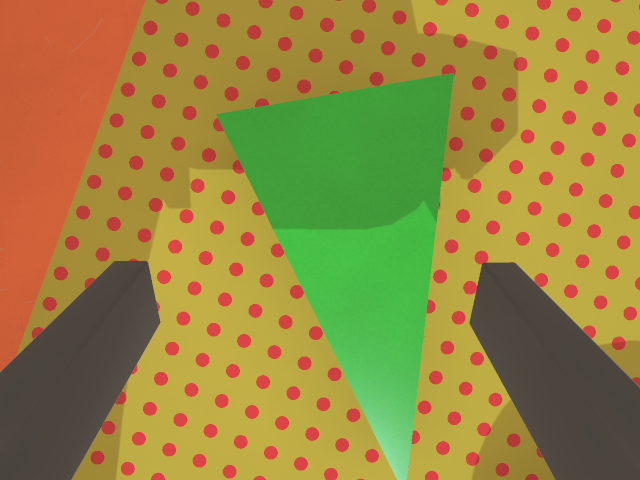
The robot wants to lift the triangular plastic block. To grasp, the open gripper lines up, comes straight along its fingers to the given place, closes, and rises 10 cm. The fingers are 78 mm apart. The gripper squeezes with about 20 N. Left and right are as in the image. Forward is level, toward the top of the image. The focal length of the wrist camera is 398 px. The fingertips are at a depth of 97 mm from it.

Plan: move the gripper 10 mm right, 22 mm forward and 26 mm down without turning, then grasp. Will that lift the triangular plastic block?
Yes
